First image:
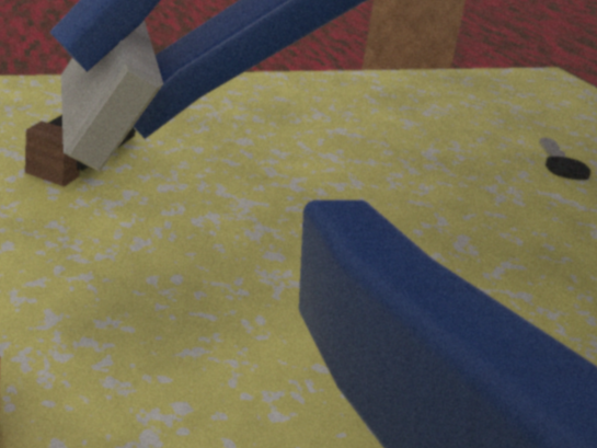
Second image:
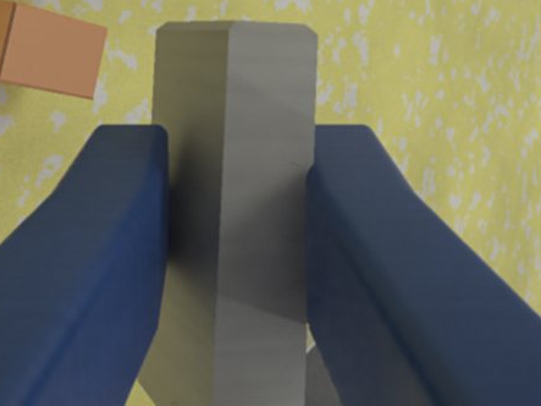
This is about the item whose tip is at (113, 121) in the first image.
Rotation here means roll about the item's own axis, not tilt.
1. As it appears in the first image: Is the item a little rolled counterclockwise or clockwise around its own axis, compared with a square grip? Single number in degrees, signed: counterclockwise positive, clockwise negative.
+21
